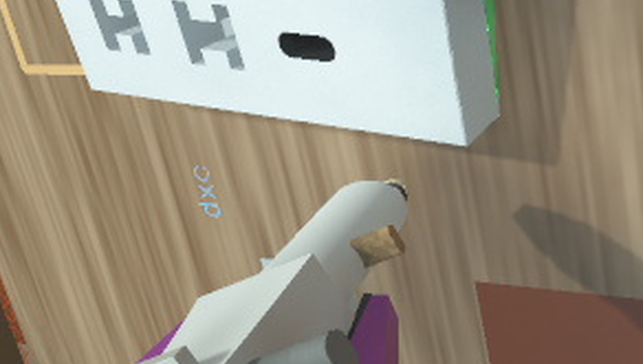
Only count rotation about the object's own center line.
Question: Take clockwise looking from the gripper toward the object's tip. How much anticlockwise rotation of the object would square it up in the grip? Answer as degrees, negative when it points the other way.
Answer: -23.0
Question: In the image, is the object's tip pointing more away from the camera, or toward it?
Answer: away
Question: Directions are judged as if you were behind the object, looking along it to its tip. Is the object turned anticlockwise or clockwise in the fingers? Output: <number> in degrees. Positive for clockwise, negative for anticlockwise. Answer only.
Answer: -23.0
